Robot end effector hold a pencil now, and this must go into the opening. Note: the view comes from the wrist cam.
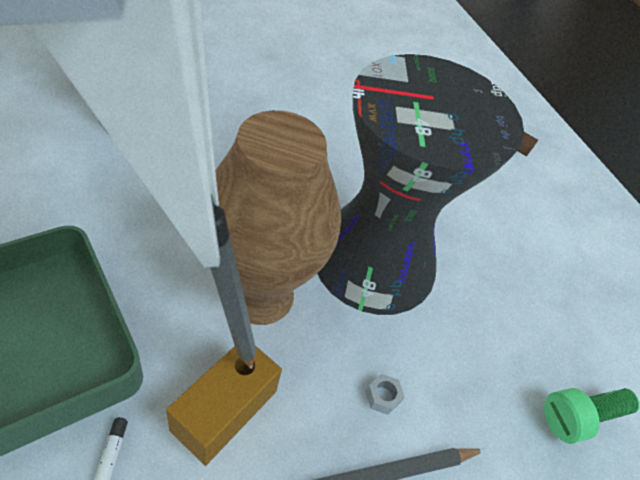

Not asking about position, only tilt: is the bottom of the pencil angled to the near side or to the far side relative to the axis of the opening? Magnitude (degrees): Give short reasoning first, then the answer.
Bottom at [250, 367]
50 mm back along its center line: [240, 327]
If it were straight, that would be at [258, 321]
The difference has a component of 7.3 px to the near side
At about 1.92 px/mm, that's 7.3 / 1.92 = 3.8 mm
Its upper end leans asin(3.8 / 50) = 4° that way, so its bottom points to the far side
=> 4° to the far side

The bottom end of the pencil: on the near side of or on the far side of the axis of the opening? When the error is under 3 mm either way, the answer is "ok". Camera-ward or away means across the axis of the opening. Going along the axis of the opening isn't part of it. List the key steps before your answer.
Bottom at [250, 367], opening at [245, 365]
Gap along the axis ≈ 1.4 mm
Pushed straight in, it lands at [250, 368]
Its miss has a component of 2.1 px to the near side
Scale that way ≈ 1.74 px/mm
Offset = 2.1 / 1.74 = 1.2 mm
=> ok

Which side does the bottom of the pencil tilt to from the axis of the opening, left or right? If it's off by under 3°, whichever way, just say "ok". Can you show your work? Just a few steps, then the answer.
Bottom at [250, 367]
50 mm back along its center line: [240, 327]
If it were straight, that would be at [258, 321]
The difference has a component of 16.7 px left
At about 2.17 px/mm, that's 16.7 / 2.17 = 7.7 mm
Its upper end leans asin(7.7 / 50) = 9° that way, so its bottom points right
=> right
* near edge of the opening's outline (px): [243, 375]
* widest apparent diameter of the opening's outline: 21 px
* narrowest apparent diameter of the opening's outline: 19 px
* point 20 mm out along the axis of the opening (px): [247, 349]
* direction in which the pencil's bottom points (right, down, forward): [-0.01, 0.56, 0.83]
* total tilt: 10°
